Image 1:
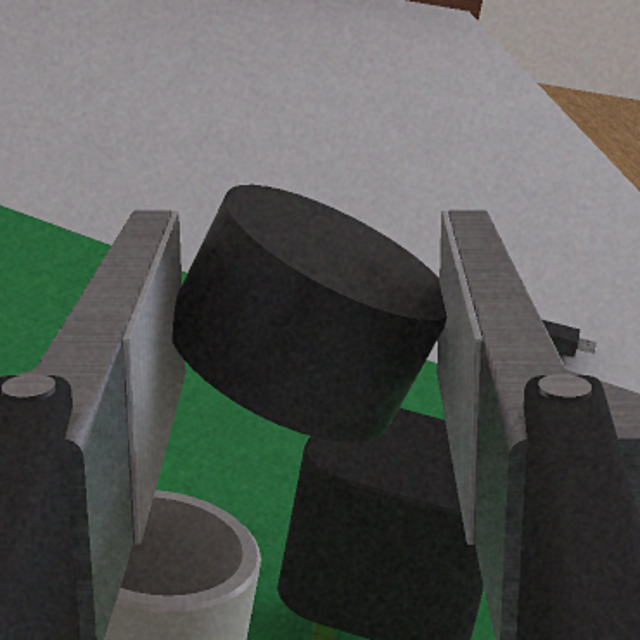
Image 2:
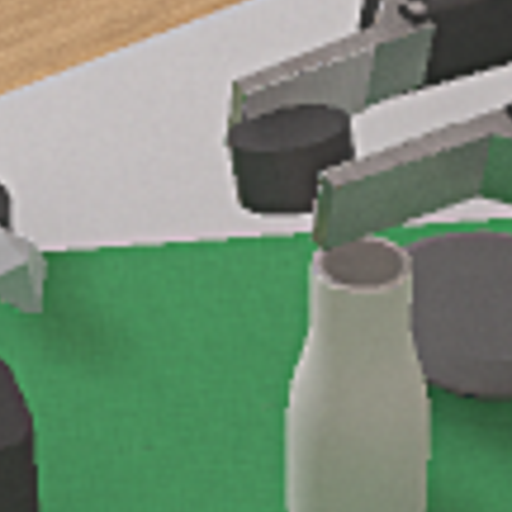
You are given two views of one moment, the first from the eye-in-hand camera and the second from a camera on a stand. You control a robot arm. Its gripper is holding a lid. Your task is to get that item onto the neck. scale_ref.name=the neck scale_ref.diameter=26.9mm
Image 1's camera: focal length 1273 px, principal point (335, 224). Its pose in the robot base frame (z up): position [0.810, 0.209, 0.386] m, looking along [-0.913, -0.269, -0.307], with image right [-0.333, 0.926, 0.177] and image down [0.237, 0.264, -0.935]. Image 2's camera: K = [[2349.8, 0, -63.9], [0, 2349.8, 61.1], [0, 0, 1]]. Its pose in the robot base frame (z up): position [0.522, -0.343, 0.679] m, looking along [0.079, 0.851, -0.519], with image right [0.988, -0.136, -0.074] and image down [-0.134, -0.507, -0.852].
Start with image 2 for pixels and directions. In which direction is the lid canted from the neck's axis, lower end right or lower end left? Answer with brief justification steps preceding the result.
Lower end at (299, 191)
10 mm back along its center line: (293, 157)
If it were straight, that would be at (299, 160)
The difference has a component of 6.4 px left
At about 3.81 px/mm, that's 6.4 / 3.81 = 1.7 mm
Its upper end leans asin(1.7 / 10) = 10° that way, so its lower end points right
So: Right
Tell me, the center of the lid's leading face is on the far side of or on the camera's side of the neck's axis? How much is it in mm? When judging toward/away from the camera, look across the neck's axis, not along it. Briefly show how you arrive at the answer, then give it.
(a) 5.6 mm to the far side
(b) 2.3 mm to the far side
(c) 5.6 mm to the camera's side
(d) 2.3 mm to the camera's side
Image 2: lower end at (299, 191), neck at (362, 262)
Image 1: lower end at (279, 367), neck at (157, 543)
Let g be the gap along the axis, d the offset away from image 2's camera, and s the offset to the right in image 2
s ≈ -16.9 mm
In image 2 it looks 18.3 mm out along the axis: 0.8 g + 0.59 d + 0.01 s = 18.3
In image 1 it looks 24.3 mm out along the axis: 0.84 g - 0.34 d - 0.42 s = 24.3
Solving: g = 21.4 mm, d = 2.3 mm
So: b
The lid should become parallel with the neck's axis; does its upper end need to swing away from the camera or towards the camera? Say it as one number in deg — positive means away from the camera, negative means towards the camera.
-13
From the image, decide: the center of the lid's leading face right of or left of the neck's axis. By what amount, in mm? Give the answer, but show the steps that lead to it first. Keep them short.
Lower end at (299, 191), neck at (362, 262)
Gap along the axis ≈ 21.3 mm
Pushed straight on, it lands at (298, 256)
Its miss has a component of 63.2 px left
Scale that way ≈ 3.74 px/mm
Offset = 63.2 / 3.74 = 16.9 mm
So: Left, 16.9 mm
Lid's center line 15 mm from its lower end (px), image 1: (329, 272)
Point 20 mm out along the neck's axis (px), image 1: (179, 404)
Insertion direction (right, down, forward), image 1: [-0.18, 0.93, 0.31]
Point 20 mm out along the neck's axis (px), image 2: (363, 202)
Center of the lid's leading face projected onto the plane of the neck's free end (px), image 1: (254, 507)
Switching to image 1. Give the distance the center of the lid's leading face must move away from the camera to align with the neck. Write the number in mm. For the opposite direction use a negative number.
-12.3
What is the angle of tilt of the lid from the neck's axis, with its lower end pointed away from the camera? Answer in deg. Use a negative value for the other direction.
0
